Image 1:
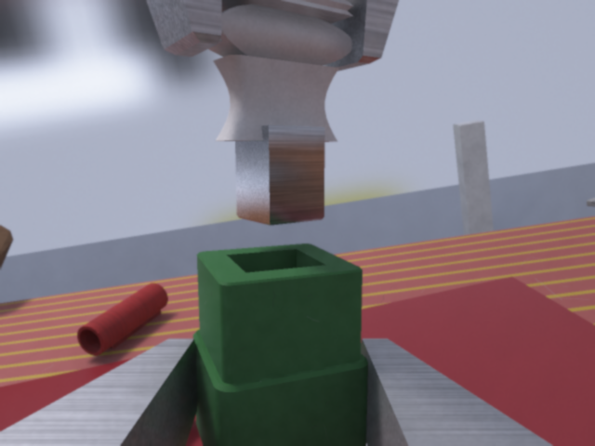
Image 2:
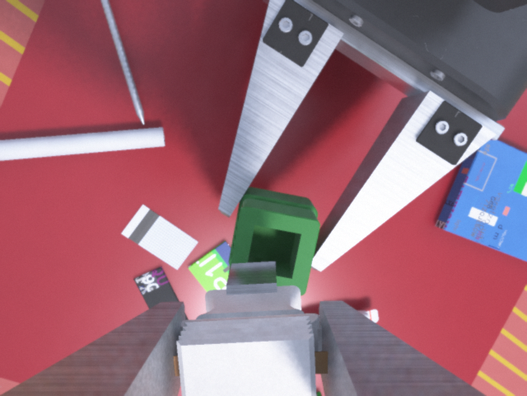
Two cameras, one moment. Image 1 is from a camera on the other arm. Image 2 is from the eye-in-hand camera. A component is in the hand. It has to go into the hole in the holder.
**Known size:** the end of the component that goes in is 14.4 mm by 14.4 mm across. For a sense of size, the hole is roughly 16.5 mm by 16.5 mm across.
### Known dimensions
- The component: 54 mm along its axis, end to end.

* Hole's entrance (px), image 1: x=273, y=259
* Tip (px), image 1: x=279, y=218
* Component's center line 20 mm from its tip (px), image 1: x=279, y=129
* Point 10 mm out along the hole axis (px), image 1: x=273, y=212
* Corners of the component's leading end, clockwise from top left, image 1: x=238, y=217, x=287, y=213, x=322, y=219, x=270, y=225
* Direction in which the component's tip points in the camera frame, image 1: [0.00, 0.99, 0.15]
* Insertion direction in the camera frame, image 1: [0.00, 0.99, 0.15]
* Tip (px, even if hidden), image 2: x=254, y=282
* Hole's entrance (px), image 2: x=273, y=252
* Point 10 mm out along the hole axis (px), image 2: x=273, y=261
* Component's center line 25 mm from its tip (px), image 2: x=252, y=315
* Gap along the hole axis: 0.0071 m
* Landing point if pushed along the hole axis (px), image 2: x=255, y=275
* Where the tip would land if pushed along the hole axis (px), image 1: x=280, y=249
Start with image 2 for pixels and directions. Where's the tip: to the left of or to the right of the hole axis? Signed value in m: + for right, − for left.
-0.0061
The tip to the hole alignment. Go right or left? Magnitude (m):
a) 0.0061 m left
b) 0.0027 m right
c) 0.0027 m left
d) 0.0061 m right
d
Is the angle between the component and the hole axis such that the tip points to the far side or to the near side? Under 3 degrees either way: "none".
none
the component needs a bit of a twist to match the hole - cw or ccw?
cw
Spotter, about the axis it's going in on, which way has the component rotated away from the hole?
Counterclockwise
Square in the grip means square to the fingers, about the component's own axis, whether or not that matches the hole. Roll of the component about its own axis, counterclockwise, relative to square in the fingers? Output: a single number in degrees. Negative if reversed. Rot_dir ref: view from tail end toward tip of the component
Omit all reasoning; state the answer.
2.9
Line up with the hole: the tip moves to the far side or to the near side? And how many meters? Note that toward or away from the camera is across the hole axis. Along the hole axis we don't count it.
0.0085 m to the near side
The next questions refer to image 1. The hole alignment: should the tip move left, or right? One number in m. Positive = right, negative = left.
-0.0014
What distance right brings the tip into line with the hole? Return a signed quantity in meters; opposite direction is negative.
-0.0014
